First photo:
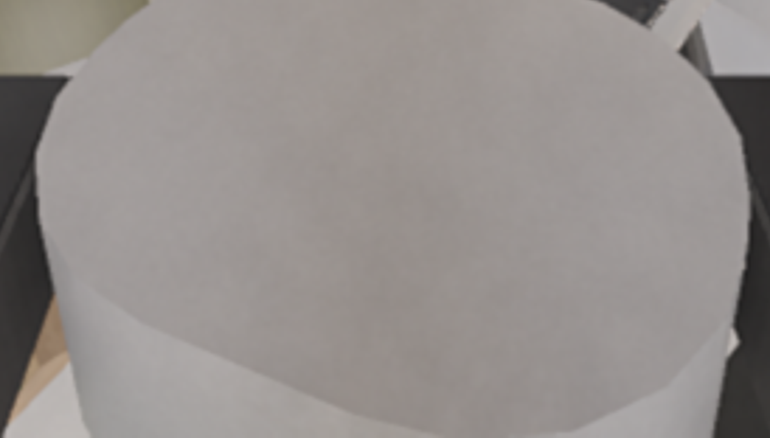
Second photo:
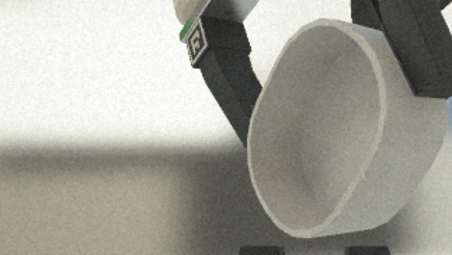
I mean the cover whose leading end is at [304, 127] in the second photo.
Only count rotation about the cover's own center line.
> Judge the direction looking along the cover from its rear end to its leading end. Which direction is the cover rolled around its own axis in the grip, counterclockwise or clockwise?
Clockwise
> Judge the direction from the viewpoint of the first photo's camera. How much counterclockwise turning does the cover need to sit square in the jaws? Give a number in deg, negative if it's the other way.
+23
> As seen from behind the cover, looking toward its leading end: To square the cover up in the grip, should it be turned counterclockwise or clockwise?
Counterclockwise
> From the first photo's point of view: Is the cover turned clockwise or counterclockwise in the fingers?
Clockwise
